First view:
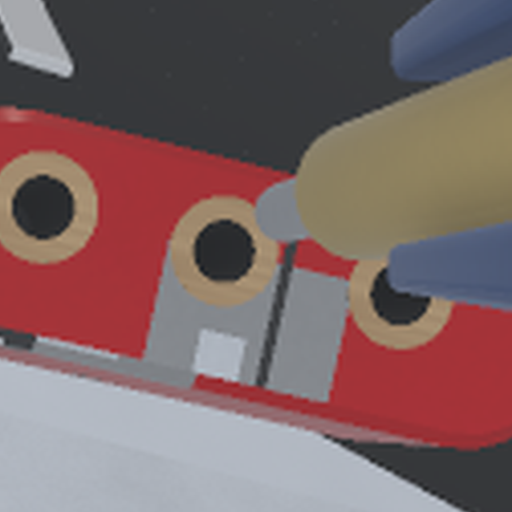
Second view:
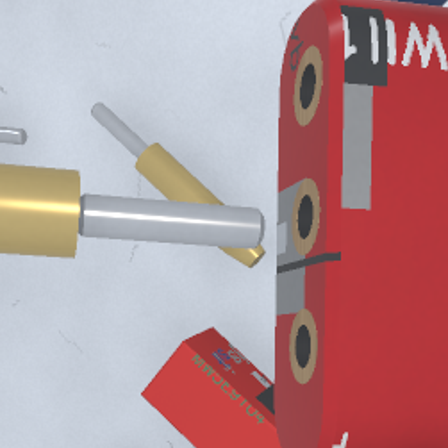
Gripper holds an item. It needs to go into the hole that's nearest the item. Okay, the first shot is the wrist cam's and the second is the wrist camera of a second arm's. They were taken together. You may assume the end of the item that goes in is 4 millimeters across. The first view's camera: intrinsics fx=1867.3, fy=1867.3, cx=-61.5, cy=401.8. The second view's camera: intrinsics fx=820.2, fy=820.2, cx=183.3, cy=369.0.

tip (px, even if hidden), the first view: (281, 213)
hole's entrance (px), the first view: (224, 251)
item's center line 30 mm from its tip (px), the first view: (435, 171)
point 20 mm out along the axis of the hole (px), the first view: (314, 227)
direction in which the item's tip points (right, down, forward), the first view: [-0.08, -0.03, 1.00]
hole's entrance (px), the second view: (305, 217)
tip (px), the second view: (260, 229)
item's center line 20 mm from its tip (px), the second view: (54, 213)
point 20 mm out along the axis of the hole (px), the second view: (112, 206)
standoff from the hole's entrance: 5.7 mm
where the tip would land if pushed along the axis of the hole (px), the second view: (314, 231)
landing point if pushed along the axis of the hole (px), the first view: (257, 220)

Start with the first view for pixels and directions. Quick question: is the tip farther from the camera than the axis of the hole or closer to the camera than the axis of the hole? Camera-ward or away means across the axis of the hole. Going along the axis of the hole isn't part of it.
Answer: farther

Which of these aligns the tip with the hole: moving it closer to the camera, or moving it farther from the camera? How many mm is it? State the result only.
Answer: closer, 2.9 mm

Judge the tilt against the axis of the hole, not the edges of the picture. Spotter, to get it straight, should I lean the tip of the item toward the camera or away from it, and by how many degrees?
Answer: Toward the camera, 2°

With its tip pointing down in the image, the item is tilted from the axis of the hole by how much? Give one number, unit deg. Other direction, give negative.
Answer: -1

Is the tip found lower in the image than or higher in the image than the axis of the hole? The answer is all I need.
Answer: higher

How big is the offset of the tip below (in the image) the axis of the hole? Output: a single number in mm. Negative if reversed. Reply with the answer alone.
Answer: -1.4
